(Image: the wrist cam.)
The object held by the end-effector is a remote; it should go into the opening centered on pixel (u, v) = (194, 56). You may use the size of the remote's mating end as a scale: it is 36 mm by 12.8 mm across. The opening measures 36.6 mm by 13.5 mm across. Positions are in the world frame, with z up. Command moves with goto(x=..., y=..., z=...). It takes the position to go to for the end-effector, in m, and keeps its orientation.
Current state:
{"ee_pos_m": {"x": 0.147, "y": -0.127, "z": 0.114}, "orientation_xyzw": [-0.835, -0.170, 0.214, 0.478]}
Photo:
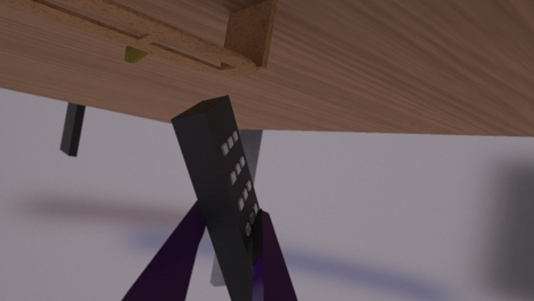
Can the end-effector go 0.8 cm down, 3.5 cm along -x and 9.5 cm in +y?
goto(x=0.112, y=-0.032, z=0.106)
